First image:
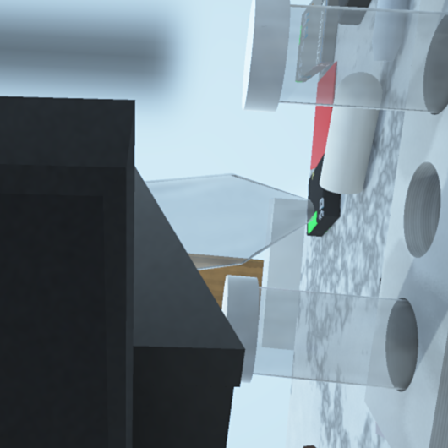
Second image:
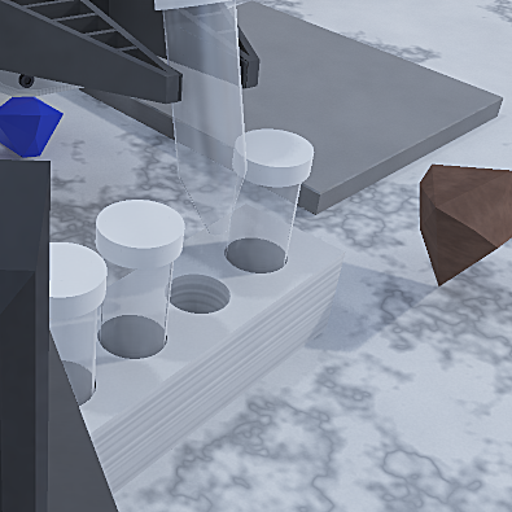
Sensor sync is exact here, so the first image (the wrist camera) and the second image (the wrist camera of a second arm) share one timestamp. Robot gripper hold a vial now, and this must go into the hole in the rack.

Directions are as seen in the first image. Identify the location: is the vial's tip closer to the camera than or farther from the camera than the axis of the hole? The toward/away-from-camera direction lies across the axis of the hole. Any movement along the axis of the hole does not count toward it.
farther
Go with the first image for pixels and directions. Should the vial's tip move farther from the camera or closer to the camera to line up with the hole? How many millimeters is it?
3 mm closer
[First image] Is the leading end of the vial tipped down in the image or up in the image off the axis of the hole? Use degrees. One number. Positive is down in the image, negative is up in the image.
-9.8
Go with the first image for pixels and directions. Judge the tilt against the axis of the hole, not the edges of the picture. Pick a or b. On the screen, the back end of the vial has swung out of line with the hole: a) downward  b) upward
a
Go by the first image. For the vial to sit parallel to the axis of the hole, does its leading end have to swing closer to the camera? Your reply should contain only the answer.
yes
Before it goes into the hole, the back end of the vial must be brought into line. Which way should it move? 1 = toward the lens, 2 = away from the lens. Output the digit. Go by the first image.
2
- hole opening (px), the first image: (420, 209)
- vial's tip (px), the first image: (308, 210)
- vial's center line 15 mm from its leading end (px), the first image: (238, 218)
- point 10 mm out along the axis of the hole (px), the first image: (367, 205)
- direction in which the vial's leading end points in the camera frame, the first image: [0.97, -0.11, 0.23]
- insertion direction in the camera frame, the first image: [0.99, 0.08, -0.08]
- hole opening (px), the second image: (197, 293)
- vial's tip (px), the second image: (217, 232)
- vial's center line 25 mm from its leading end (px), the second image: (209, 138)
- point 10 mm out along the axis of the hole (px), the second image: (201, 264)
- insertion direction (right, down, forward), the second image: [-0.02, 0.75, 0.66]
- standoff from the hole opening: 20 mm
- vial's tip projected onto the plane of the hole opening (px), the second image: (209, 294)
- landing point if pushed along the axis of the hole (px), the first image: (414, 218)
